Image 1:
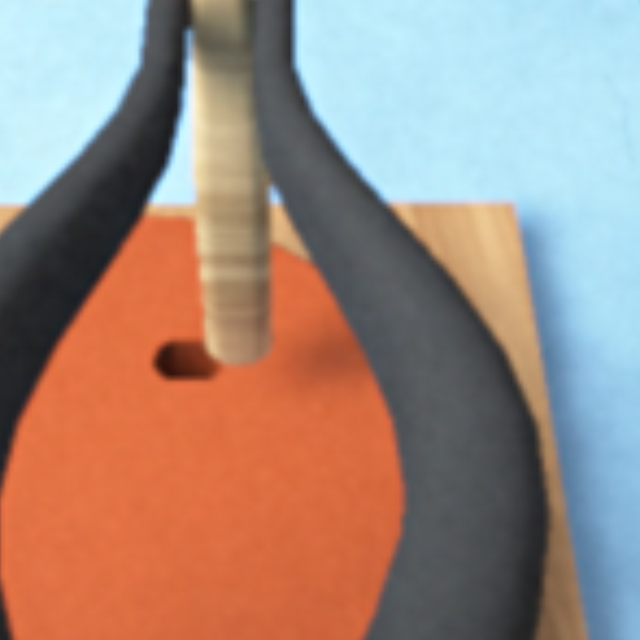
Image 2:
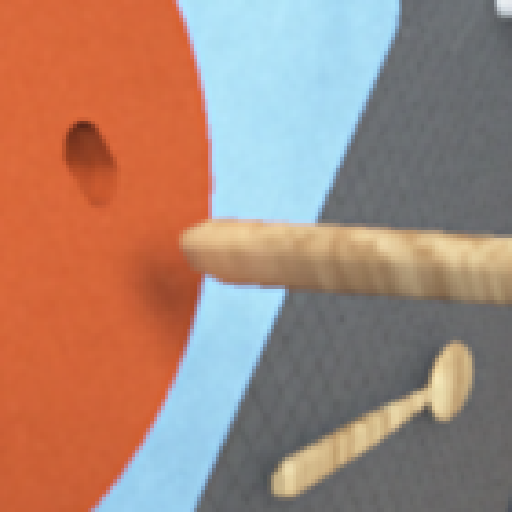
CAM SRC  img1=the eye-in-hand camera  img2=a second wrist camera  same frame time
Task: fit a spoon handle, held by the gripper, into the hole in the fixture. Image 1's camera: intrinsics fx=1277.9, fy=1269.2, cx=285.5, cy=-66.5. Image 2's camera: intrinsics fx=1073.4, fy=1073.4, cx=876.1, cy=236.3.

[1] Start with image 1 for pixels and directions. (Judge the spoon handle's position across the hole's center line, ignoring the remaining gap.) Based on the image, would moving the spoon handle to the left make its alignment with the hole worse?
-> No
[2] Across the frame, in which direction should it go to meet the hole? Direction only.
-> left
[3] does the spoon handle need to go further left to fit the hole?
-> yes
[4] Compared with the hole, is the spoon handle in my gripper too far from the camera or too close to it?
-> It's too close to the camera.
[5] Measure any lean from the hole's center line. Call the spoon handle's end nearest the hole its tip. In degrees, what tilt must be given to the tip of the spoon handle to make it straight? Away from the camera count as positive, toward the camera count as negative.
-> -2°
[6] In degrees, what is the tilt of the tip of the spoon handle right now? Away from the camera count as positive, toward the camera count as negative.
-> +2°
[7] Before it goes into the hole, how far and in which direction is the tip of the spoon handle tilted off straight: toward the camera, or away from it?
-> 2° away from the camera
